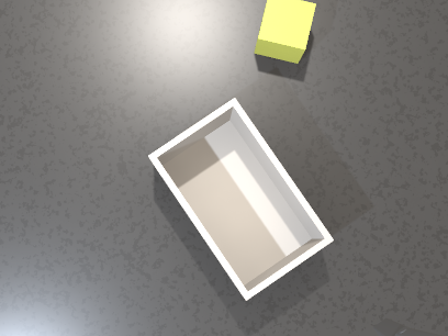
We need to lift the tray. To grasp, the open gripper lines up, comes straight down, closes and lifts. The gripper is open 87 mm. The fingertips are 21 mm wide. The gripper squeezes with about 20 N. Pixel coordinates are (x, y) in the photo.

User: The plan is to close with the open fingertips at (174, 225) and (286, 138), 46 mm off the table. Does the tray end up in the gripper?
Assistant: No.
